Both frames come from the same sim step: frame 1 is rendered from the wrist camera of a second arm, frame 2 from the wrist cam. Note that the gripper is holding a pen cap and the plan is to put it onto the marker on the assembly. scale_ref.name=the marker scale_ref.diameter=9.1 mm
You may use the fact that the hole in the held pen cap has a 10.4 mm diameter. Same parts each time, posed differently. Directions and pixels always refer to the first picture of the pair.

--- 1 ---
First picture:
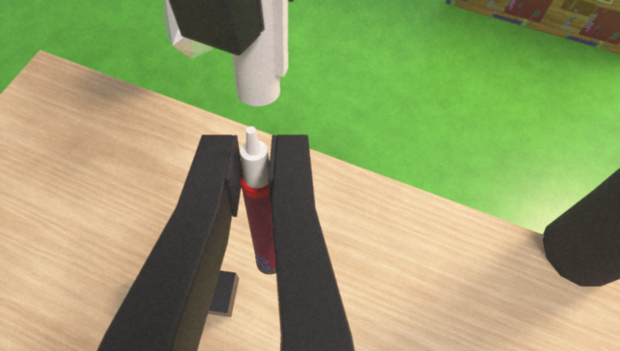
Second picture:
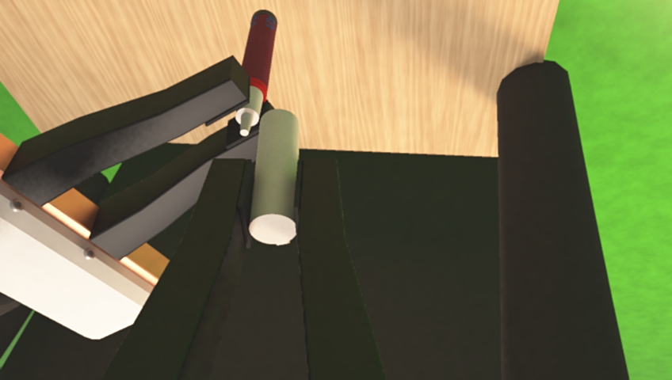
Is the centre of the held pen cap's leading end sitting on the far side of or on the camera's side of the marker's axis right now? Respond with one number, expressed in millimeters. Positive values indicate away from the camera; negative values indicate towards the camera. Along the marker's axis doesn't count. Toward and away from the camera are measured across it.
13

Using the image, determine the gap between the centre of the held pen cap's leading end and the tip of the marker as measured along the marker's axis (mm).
2 mm

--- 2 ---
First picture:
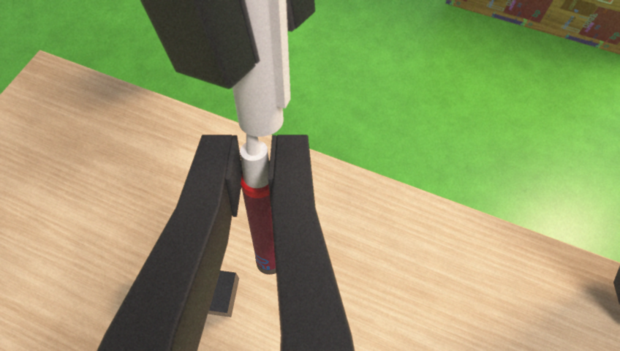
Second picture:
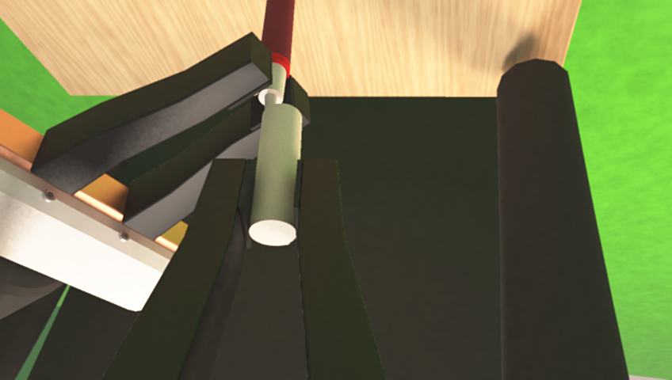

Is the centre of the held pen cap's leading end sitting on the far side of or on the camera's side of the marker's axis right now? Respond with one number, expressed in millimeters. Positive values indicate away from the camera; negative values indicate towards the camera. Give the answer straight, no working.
3

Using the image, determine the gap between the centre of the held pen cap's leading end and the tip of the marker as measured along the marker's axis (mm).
0 mm

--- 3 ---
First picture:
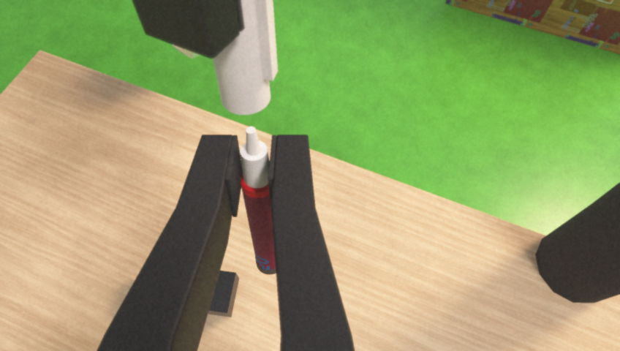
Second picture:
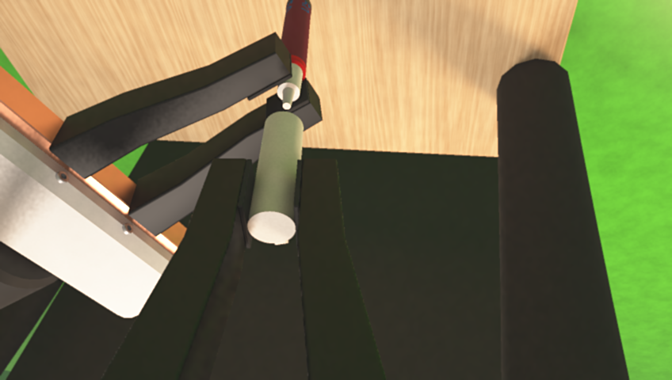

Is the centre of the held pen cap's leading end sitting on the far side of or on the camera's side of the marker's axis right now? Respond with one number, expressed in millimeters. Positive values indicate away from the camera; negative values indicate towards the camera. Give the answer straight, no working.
0

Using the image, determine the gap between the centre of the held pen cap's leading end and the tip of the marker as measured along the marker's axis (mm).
12 mm

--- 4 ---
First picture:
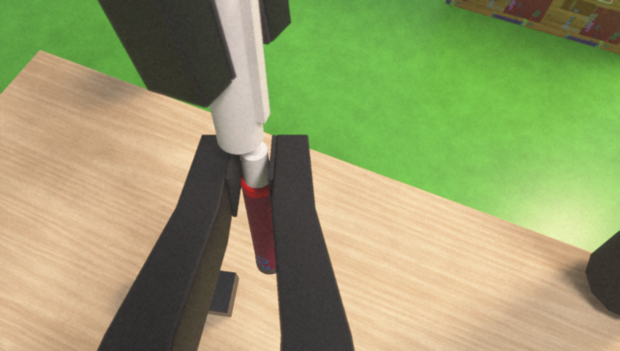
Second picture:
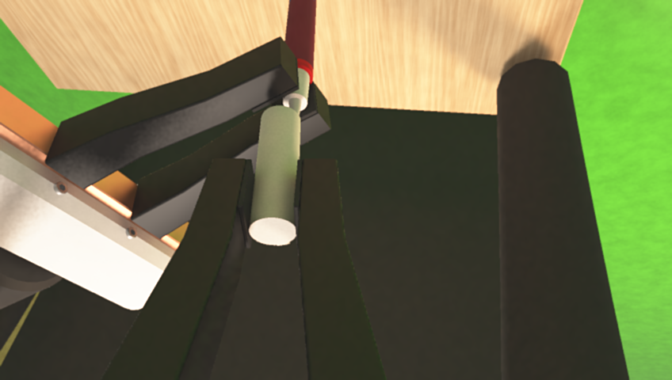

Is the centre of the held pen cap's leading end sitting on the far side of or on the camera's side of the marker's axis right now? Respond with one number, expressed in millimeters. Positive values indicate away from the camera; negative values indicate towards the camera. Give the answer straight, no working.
-3

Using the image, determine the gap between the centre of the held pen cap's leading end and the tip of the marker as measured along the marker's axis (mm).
0 mm
